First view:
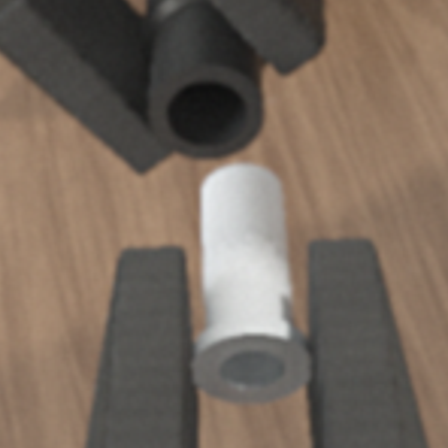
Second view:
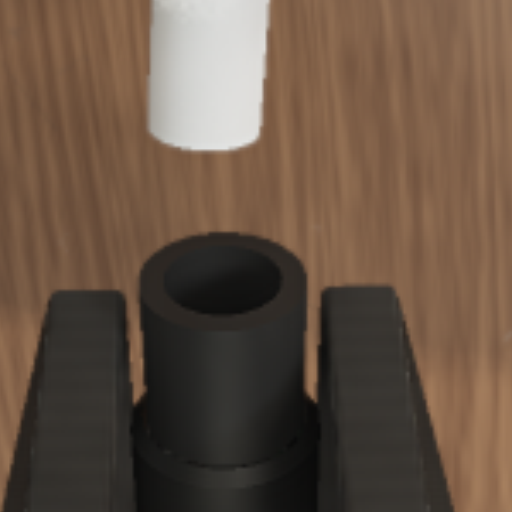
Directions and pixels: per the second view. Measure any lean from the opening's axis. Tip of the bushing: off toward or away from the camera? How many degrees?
Toward, 6°
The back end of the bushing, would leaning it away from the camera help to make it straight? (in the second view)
No
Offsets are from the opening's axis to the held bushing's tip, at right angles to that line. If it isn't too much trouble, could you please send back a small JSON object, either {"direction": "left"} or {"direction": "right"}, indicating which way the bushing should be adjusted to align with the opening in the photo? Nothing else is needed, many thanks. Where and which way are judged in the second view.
{"direction": "right"}
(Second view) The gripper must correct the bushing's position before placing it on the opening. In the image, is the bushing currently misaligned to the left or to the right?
To the left
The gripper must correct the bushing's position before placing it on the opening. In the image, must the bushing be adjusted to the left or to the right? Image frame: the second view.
To the right
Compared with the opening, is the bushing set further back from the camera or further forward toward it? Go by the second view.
Further back
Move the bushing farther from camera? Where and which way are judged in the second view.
No
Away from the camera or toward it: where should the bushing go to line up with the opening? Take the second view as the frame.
Toward it
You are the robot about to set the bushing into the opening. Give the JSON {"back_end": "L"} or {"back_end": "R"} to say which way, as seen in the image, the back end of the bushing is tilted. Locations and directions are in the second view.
{"back_end": "R"}
